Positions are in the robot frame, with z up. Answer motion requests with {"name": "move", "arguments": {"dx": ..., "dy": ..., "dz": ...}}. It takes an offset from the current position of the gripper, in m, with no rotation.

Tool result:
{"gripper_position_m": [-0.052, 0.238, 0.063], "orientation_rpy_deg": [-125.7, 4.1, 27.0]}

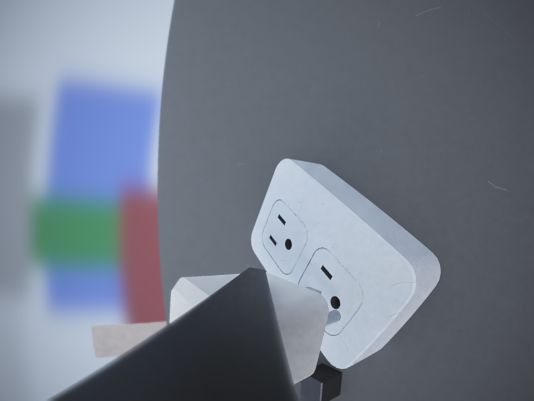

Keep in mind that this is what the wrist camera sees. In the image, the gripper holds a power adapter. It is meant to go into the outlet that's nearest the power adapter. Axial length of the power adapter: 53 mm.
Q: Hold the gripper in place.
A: {"name": "move", "arguments": {"dx": 0.000, "dy": 0.000, "dz": 0.000}}
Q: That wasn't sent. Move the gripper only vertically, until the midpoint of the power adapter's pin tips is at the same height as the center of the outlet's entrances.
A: {"name": "move", "arguments": {"dx": 0.000, "dy": 0.000, "dz": -0.008}}
